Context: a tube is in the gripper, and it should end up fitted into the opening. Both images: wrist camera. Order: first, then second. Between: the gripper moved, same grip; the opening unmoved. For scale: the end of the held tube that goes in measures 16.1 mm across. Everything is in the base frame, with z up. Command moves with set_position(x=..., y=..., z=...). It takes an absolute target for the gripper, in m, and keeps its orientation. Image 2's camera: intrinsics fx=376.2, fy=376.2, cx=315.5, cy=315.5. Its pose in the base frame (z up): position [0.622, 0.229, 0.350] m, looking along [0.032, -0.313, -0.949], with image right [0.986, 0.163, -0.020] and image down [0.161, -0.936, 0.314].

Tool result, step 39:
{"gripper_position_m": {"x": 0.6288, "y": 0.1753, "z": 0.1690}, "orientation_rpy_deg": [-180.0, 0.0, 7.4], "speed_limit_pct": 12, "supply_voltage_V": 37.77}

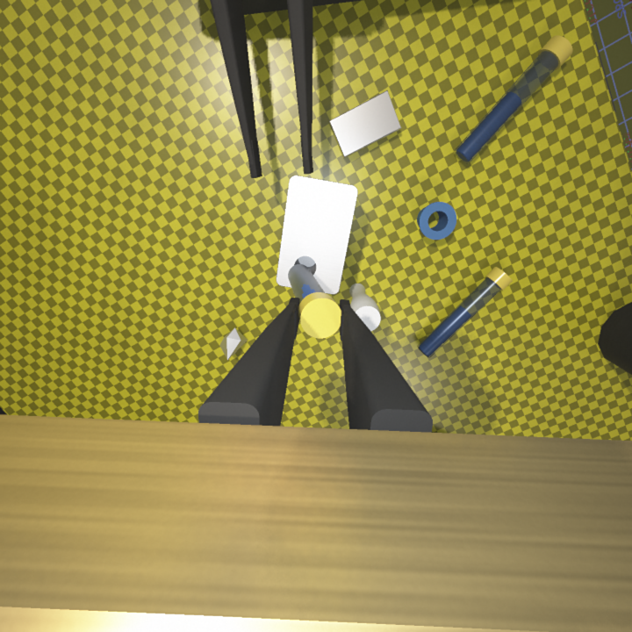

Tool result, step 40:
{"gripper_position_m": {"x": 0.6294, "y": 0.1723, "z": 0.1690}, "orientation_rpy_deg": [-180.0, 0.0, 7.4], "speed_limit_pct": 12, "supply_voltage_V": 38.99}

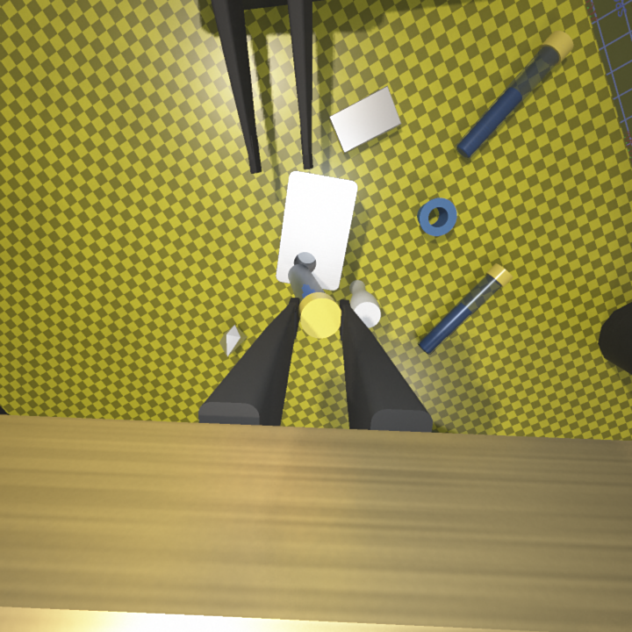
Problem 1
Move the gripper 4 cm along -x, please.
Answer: set_position(x=0.5894, y=0.1723, z=0.1690)
